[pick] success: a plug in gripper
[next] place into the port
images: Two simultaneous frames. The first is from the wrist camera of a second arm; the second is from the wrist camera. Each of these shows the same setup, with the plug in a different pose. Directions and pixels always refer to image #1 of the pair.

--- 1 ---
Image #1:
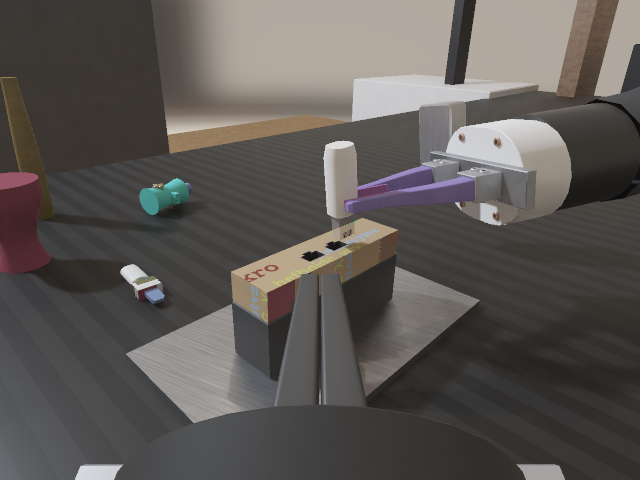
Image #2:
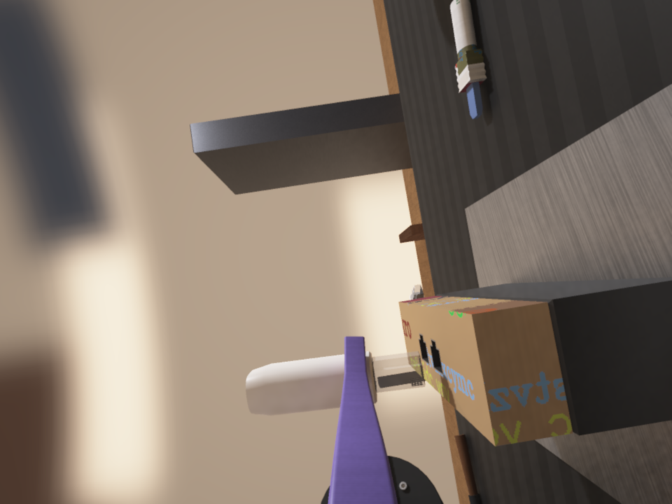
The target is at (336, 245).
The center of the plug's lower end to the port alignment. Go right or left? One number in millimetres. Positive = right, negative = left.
-4.1

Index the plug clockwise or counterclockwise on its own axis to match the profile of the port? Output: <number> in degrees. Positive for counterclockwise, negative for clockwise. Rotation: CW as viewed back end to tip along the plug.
6

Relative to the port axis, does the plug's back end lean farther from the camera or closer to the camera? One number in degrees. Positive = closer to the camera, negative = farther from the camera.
4

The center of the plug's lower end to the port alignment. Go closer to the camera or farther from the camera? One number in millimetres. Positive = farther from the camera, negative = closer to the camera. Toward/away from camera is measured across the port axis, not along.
-1.9

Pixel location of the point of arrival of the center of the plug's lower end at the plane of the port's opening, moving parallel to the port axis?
(343, 244)

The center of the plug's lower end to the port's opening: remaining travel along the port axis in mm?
5.9 mm

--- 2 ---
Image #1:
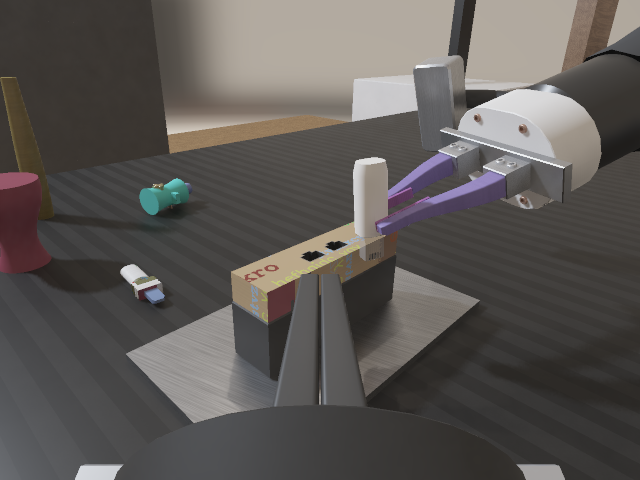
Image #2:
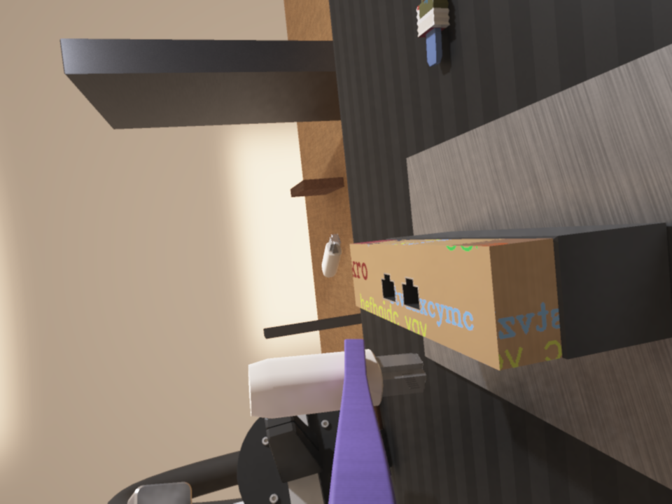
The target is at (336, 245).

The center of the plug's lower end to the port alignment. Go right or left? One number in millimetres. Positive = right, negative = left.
-20.6

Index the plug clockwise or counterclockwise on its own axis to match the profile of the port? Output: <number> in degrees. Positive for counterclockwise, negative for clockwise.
22

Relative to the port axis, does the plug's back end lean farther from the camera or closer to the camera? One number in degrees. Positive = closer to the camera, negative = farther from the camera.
-1

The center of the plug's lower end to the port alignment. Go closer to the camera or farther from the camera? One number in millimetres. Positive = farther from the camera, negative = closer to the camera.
13.7

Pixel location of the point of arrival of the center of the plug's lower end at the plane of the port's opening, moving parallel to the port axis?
(371, 258)

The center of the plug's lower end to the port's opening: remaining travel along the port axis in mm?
0.7 mm

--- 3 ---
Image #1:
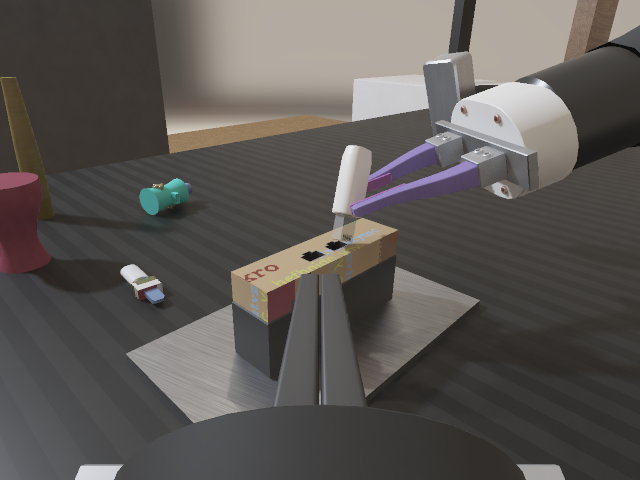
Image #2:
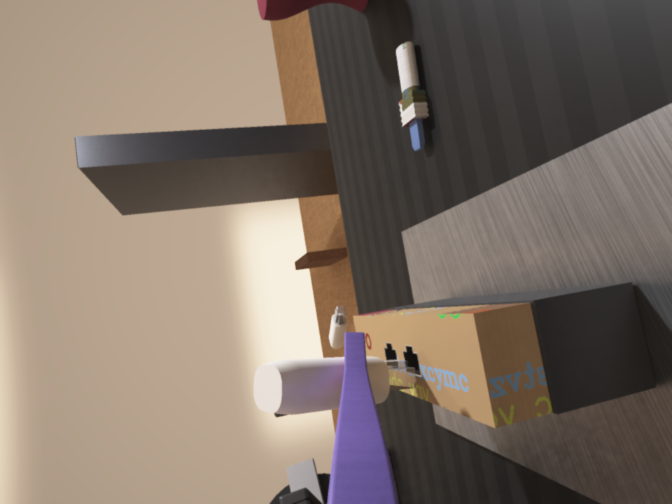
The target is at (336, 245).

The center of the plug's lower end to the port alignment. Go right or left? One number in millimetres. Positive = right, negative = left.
-3.2

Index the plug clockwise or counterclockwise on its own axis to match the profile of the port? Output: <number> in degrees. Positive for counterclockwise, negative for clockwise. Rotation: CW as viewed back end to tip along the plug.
1

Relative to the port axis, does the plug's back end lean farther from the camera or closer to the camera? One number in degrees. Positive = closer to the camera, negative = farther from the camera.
-26

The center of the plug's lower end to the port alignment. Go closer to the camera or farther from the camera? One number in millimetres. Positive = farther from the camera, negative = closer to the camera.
2.1

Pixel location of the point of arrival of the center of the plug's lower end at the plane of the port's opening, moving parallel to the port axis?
(341, 247)

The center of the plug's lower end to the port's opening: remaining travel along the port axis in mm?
4.3 mm

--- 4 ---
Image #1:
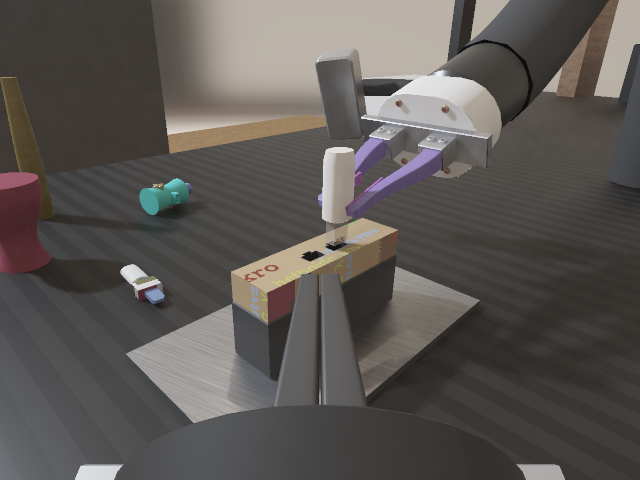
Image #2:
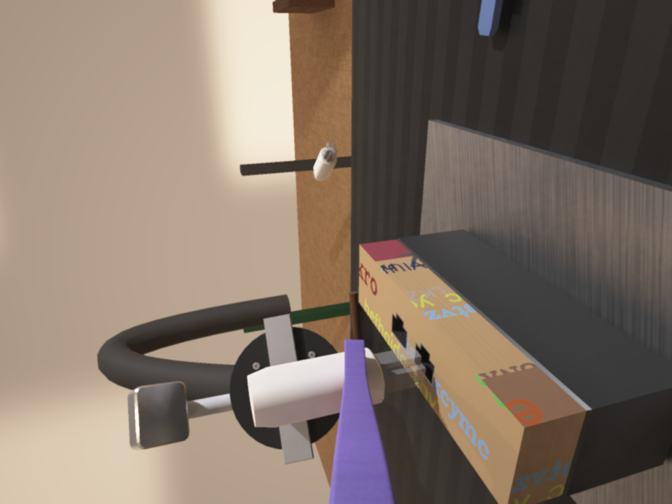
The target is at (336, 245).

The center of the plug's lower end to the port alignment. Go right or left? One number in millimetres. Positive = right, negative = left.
0.0

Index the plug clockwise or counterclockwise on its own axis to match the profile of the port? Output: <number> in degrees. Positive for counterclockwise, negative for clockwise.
0

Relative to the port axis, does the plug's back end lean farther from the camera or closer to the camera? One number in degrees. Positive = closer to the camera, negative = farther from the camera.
0

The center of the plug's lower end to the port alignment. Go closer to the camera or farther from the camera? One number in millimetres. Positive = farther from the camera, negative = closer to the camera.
0.0

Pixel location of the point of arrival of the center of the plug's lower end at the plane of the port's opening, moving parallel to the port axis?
(336, 245)

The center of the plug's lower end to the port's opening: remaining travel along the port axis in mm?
2.4 mm
